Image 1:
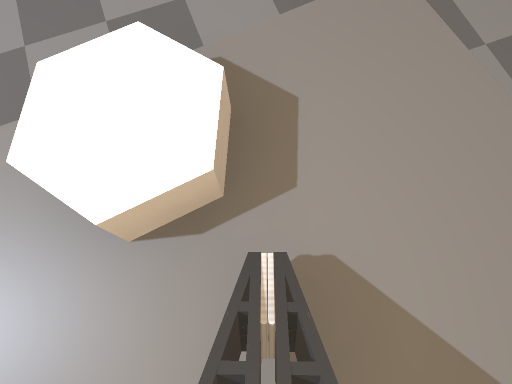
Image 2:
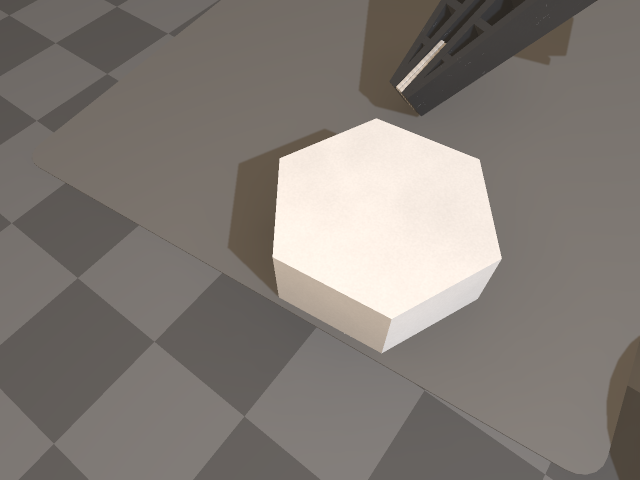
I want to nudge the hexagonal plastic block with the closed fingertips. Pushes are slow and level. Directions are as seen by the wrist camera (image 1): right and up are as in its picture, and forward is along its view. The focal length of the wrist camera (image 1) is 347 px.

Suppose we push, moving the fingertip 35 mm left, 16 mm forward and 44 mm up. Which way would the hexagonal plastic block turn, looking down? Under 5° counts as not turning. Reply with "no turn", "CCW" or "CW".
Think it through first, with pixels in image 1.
The push goes from (267, 271) to (175, 145).
In image 1, it goes mostly up.
The center of mass is at (133, 131). Projected to the push's height, it's at (137, 136).
The push's line passes right of the center of mass.
Pushing up, right of the center of mass, turns it counterclockwise.
Answer: CCW

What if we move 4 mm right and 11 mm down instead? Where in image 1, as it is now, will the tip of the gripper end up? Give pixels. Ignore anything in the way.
(280, 305)

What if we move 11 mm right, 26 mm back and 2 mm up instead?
(312, 287)

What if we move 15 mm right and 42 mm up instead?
(311, 145)

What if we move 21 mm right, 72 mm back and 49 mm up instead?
(454, 8)
